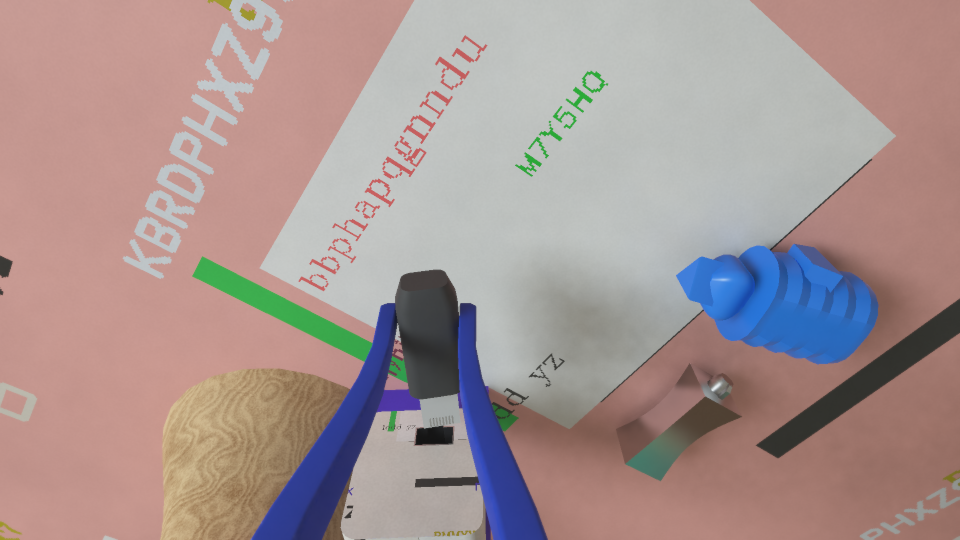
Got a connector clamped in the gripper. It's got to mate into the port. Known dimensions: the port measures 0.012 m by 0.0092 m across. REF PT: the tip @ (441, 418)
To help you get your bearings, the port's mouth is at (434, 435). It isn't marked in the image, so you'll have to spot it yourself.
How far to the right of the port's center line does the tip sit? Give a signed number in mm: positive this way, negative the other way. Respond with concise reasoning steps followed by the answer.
Tip at (441, 418), port at (434, 435)
Gap along the axis ≈ 7.1 mm
Pushed straight in, it lands at (443, 434)
Its miss has a component of 9.2 px to the right
Scale that way ≈ 3.08 px/mm
Offset = 9.2 / 3.08 = 3.0 mm
Answer: 3.0
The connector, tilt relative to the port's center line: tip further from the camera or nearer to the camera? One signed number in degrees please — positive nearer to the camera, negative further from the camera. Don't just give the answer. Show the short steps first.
If it were straight, the connector would be seen about 44° from end-on
It's seen about 45° from end-on
Its rear end leans 45 - 44 = 1° further from the camera, so its tip points nearer to the camera
Answer: 1
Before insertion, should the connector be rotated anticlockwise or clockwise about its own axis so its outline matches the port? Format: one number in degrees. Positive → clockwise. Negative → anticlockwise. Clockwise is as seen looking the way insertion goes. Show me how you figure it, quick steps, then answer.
Across its tip, its midline runs from (423, 421) to (459, 415)
Matched to the port, that would run from (423, 419) to (459, 417)
So it's rolled about 9° anticlockwise
Answer: 9
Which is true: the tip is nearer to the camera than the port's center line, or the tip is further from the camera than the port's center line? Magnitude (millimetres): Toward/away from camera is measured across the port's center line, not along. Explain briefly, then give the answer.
Tip at (441, 418), port at (434, 435)
Gap along the axis ≈ 7.1 mm
Pushed straight in, it lands at (443, 434)
Its miss has a component of 0.4 px further from the camera
Scale that way ≈ 2.34 px/mm
Offset = 0.4 / 2.34 = 0.2 mm
Answer: further, 0.2 mm
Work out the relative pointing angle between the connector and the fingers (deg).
96°
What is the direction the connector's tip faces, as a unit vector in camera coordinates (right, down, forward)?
[0.06, 0.86, 0.51]
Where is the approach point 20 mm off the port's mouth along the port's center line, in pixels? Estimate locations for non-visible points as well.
(427, 390)
